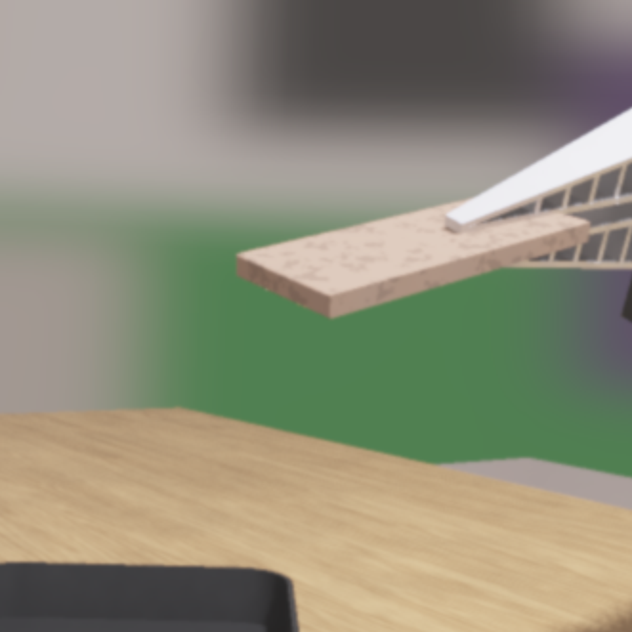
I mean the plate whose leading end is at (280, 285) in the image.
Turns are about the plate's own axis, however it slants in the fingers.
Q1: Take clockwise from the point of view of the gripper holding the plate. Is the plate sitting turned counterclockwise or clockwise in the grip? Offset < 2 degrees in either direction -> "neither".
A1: Clockwise
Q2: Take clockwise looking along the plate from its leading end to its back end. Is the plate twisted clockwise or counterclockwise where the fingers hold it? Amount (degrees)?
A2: Counterclockwise, 9 degrees
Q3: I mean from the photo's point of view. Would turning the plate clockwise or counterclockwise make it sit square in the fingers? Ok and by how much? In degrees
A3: Clockwise, 9 degrees
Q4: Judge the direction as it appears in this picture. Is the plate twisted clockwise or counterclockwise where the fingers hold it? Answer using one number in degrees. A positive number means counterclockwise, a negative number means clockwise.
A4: 9
